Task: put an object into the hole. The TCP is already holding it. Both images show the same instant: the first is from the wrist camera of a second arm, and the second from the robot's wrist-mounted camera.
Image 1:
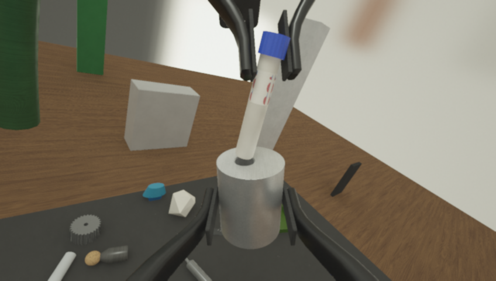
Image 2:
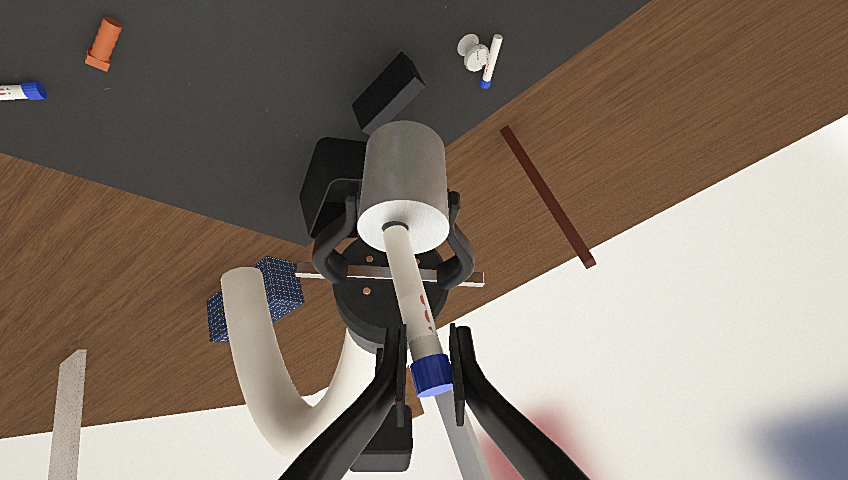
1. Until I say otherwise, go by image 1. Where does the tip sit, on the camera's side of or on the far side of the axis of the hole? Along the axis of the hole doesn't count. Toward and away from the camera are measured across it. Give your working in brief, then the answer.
Image 1: tip at (243, 155), hole at (244, 160)
Image 2: tip at (394, 232), hole at (395, 230)
Let g be the gap along the axis, d the offset away from image 1's camera, and s the offset to the right in image 1
s ≈ -0.3 mm
In image 1 it looks 3.2 mm out along the axis: 0.88 g + 0.48 d = 3.2
In image 2 it looks 1.1 mm out along the axis: 0.81 g - 0.59 d + 0.01 s = 1.1
Solving: g = 2.7 mm, d = 1.8 mm
Answer: Far side

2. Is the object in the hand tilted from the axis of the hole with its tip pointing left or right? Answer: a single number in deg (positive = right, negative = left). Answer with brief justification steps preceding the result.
Tip at (243, 155)
50 mm back along its center line: (266, 71)
If it were straight, that would be at (243, 68)
The difference has a component of 23.5 px right
At about 1.93 px/mm, that's 23.5 / 1.93 = 12.2 mm
Its rear end leans asin(12.2 / 50) = 14° that way, so its tip points left
Answer: -14
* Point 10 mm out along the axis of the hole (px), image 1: (244, 145)
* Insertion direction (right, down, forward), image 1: [0.00, 0.92, 0.39]
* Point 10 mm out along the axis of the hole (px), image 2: (394, 248)
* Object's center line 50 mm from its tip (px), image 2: (423, 340)
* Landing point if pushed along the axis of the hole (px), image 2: (394, 227)
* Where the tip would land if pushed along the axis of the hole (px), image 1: (243, 159)

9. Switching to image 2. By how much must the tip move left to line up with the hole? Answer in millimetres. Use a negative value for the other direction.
-0.3
